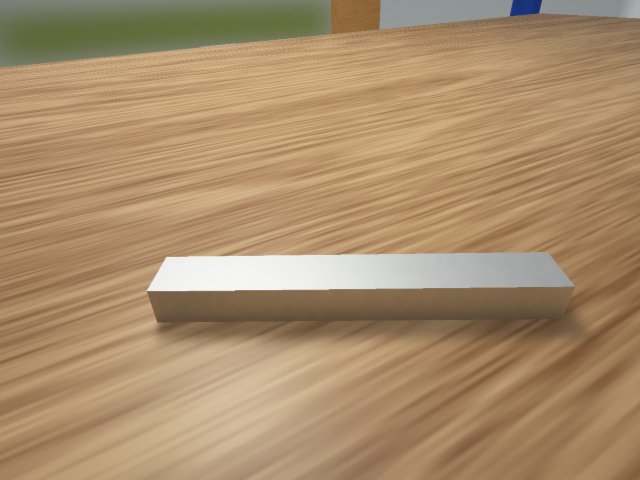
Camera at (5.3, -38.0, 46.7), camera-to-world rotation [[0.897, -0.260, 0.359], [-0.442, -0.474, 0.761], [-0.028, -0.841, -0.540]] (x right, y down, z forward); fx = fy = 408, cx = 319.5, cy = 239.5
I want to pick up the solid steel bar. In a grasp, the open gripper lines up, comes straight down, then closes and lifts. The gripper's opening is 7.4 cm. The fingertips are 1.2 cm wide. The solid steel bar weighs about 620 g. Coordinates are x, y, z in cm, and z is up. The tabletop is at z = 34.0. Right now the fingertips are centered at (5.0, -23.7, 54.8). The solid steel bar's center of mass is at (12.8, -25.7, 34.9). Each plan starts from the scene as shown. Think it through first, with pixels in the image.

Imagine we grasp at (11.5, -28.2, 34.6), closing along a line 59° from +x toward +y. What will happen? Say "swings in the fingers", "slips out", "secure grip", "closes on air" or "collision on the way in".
Open fingertips: (359, 423) and (360, 280)
Their height above the table: 0.6 cm
Way in: a finger hits the solid steel bar at (376, 254).
Answer: collision on the way in

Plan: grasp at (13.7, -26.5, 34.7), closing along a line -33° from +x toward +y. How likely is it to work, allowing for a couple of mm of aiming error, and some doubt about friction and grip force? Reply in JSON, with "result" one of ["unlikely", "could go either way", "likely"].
Open fingertips: (300, 290) and (467, 299)
Their height above the table: 0.7 cm
Way in: a finger hits the solid steel bar at (299, 261).
Answer: {"result": "unlikely"}
